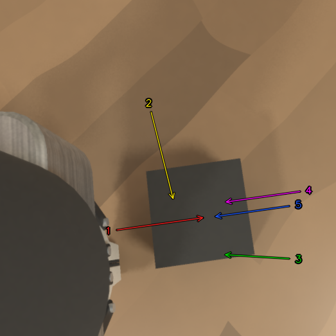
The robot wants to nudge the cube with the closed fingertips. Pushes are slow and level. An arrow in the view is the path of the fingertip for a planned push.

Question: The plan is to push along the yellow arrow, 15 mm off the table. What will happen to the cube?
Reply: It slides, and turns counterclockwise by about 45° (seen from above).

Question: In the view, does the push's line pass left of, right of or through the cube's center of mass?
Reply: Left of it

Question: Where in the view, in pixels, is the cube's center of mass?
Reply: (203, 215)

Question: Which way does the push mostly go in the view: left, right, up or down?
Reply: down
